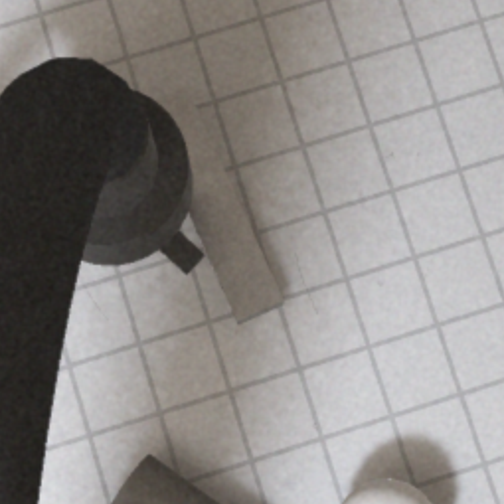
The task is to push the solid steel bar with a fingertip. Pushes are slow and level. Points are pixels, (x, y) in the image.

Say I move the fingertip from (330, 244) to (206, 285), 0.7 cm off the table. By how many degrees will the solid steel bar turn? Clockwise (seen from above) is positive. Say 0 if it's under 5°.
34
